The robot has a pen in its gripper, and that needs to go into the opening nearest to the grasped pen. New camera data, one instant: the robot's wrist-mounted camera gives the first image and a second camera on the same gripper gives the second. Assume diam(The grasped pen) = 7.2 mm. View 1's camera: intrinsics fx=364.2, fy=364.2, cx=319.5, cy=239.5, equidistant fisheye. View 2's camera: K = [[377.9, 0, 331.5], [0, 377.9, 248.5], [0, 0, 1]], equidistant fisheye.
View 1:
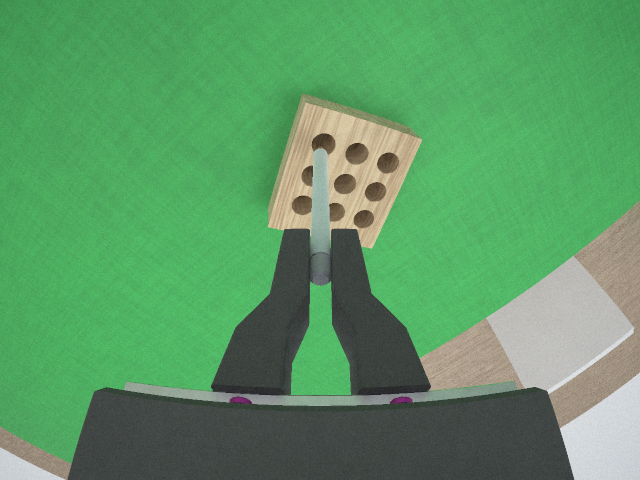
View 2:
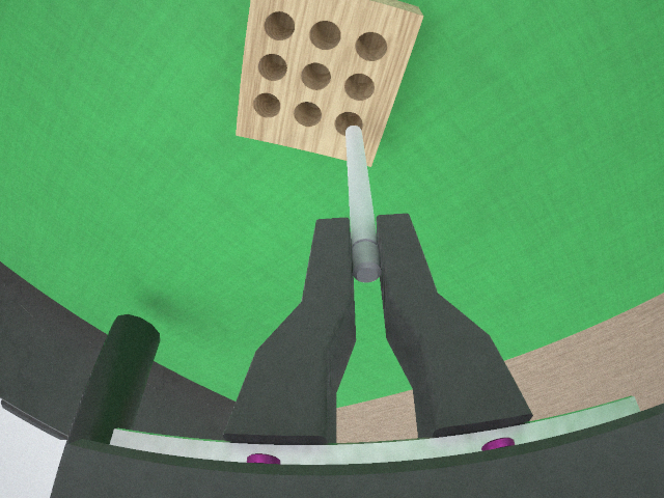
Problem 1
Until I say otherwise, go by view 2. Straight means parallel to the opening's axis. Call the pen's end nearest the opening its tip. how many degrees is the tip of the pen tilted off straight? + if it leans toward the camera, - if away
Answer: -7°
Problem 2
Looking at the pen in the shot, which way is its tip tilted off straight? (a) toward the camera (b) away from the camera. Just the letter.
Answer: b
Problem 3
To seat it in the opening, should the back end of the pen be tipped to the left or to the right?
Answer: left
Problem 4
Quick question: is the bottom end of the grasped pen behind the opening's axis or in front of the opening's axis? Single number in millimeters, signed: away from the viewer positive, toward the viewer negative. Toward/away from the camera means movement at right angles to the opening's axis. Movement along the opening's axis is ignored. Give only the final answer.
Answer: -0.7
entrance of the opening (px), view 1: [323, 144]
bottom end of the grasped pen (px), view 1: [320, 145]
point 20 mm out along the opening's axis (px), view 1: [328, 158]
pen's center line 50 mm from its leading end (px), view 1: [320, 195]
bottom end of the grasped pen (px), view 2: [352, 124]
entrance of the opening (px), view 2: [348, 124]
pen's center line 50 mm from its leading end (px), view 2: [358, 176]
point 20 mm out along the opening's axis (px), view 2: [345, 146]
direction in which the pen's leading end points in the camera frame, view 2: [0.01, -0.65, 0.76]
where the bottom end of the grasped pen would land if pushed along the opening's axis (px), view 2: [352, 123]
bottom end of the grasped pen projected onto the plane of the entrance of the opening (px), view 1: [320, 145]
